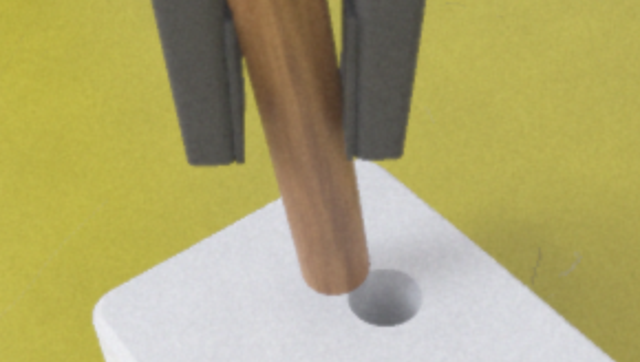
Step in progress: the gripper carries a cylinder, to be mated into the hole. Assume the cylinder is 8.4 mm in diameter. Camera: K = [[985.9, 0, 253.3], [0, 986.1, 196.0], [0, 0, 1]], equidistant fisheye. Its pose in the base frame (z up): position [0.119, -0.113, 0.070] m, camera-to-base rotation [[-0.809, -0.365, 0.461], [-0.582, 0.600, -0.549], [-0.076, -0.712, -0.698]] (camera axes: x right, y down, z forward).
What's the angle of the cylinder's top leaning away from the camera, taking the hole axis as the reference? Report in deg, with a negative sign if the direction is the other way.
-9.5

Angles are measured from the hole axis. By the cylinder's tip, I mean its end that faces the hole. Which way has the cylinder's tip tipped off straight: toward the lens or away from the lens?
Away from the lens, by 9.5°.

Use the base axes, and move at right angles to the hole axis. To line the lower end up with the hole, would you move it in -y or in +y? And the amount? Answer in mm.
-y, 1.6 mm

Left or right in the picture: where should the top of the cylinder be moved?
Right

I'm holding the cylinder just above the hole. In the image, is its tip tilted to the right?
Yes

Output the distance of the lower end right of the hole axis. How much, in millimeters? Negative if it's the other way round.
-5.9

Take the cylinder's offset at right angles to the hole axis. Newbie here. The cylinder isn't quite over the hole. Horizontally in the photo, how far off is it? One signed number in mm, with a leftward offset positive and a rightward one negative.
+5.9 mm

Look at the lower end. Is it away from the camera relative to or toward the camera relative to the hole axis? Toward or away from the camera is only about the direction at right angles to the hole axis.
away

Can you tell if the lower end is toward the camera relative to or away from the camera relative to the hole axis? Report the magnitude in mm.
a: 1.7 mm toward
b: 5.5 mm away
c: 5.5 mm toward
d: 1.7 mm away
d

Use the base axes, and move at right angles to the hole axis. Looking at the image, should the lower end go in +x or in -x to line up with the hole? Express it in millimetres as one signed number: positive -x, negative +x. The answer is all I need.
5.9

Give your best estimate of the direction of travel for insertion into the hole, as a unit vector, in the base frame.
[0.00, 0.00, -1.00]

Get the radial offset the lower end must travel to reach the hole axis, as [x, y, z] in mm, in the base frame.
[-5.9, -1.6, 0.0]

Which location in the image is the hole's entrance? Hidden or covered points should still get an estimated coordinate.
x=385, y=297

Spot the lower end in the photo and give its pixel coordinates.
x=336, y=270

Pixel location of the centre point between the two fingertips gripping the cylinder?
x=294, y=127

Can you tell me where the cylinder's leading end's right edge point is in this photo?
x=361, y=269

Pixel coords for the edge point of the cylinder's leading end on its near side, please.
x=336, y=292

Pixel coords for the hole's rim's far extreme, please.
x=384, y=268

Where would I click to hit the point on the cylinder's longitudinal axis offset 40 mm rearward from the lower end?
x=285, y=32

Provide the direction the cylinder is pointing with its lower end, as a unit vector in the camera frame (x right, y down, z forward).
[0.18, 0.58, 0.79]

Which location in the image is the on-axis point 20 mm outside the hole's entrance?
x=388, y=177

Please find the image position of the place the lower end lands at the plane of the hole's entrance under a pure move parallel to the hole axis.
x=336, y=286
